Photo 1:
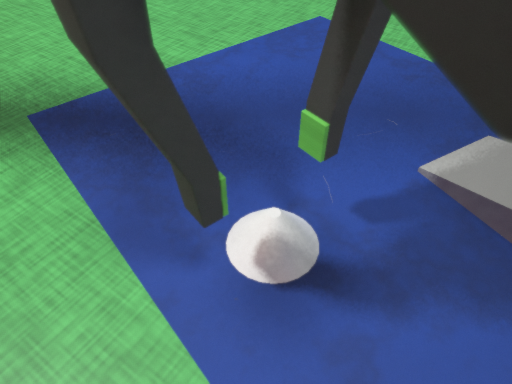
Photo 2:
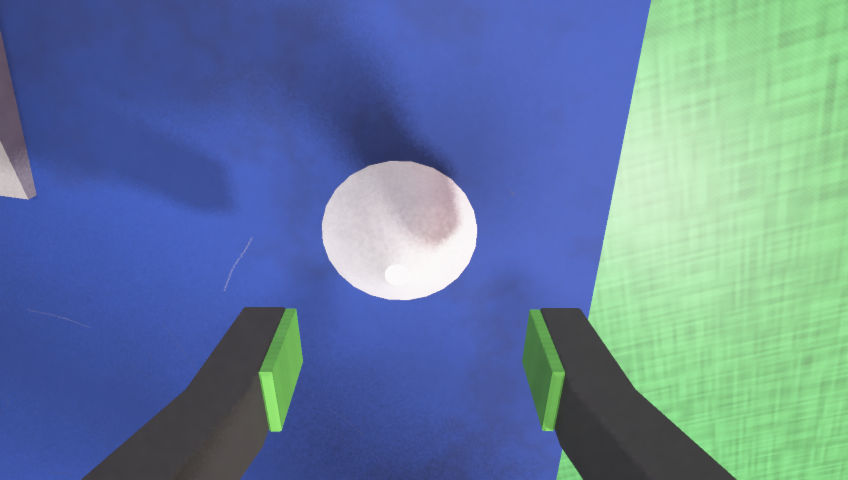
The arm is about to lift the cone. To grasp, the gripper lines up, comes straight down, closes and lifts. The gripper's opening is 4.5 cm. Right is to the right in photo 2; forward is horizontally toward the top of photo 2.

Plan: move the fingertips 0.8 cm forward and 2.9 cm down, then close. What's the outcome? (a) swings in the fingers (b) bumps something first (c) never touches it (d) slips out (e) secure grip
d
